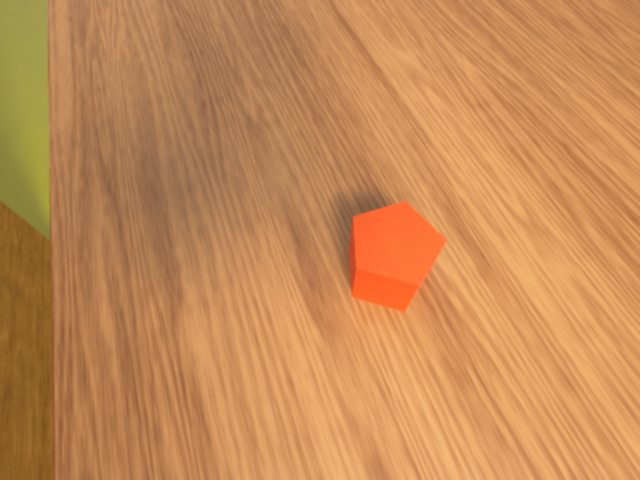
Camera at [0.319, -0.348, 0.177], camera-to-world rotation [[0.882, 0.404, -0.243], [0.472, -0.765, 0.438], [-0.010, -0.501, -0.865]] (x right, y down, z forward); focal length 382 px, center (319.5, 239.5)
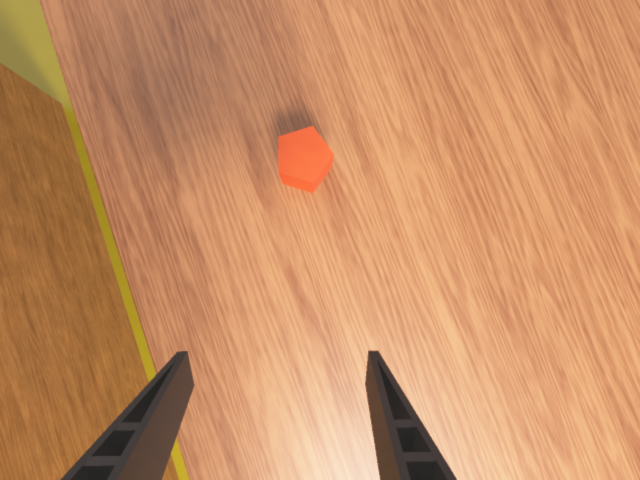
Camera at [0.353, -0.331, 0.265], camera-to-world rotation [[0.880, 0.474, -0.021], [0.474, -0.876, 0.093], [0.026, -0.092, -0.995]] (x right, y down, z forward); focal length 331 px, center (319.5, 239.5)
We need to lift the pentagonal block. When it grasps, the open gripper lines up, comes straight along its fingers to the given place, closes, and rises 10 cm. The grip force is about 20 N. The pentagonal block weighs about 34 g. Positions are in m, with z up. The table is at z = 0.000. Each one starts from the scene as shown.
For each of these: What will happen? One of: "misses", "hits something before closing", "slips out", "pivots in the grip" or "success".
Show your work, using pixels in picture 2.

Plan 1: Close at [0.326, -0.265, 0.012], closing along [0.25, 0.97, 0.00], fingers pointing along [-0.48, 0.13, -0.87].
Open fingertips: [293, 208] and [348, 151]
Their height above the table: 0.012 m
Way in: clear.
The fingers overlap it by 0.016 m from their tips.
Width at the pads: 0.029 m
Once gripped, the pads press on it about 20° from head-on.
Weight: about 34 g
Center of mass: [303, 161]
The pads can hold that.
Answer: success

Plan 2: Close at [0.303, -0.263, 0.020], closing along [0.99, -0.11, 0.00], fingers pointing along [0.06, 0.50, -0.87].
Open fingertips: [262, 136] and [330, 183]
Their height above the table: 0.020 m
Way in: clear.
The fingers overlap it by 0.018 m from their tips.
Width at the pads: 0.039 m
Once gripped, the pads press on it head-on.
Weight: about 34 g
Center of mass: [303, 161]
The pads can hold that.
Answer: success
